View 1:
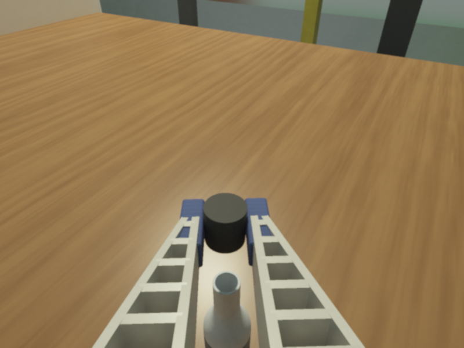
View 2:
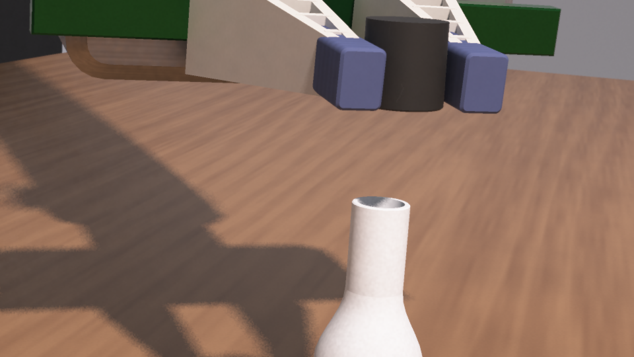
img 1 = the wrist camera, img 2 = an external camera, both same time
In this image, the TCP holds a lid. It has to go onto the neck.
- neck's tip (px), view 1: x=226, y=282
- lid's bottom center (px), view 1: x=225, y=238
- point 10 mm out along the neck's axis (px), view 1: x=226, y=266
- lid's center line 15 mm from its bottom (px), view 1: x=225, y=208
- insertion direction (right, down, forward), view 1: [0.00, 0.80, 0.60]
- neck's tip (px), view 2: x=381, y=202
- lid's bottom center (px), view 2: x=401, y=105
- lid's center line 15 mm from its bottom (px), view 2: x=407, y=22
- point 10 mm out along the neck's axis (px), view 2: x=385, y=150
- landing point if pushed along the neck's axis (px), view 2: x=393, y=209
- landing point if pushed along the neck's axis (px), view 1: x=225, y=270

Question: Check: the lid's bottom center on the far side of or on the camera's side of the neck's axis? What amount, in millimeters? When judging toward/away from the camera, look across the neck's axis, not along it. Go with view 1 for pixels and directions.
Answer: far side, 5 mm
